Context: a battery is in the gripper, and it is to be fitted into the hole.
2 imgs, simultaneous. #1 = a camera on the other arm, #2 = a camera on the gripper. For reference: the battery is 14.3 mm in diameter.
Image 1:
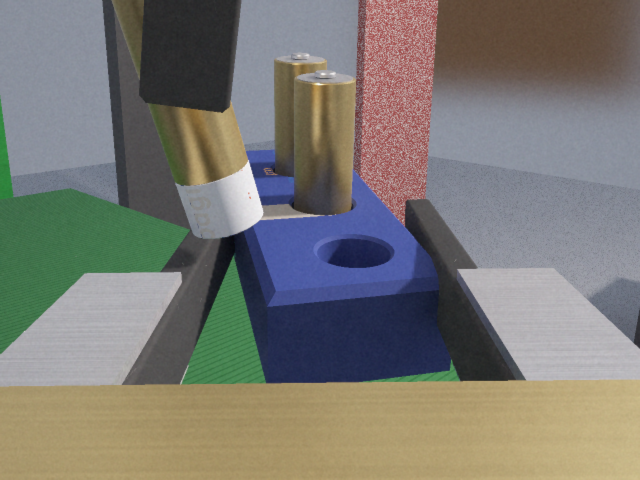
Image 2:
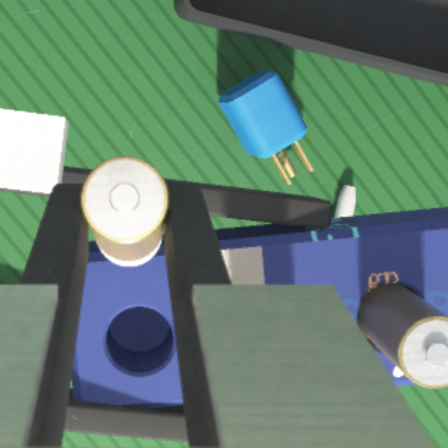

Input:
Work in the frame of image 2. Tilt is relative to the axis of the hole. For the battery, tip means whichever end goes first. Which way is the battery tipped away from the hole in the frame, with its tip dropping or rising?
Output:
dropping
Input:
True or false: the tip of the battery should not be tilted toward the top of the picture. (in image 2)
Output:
False
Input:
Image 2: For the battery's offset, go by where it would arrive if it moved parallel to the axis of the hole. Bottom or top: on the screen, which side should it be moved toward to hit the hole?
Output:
bottom
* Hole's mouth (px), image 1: (353, 250)
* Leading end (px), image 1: (228, 222)
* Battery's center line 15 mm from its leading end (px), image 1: (205, 151)
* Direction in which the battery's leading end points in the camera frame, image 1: [0.22, 0.87, 0.43]
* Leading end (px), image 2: (129, 233)
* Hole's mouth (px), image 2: (139, 340)
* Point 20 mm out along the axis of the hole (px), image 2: (140, 364)
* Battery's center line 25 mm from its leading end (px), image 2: (127, 218)
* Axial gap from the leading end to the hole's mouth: 8.0 mm
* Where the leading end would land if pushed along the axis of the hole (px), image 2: (129, 228)
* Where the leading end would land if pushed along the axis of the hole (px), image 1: (229, 259)
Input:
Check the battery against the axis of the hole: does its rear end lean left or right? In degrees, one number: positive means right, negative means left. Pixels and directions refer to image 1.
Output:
-14
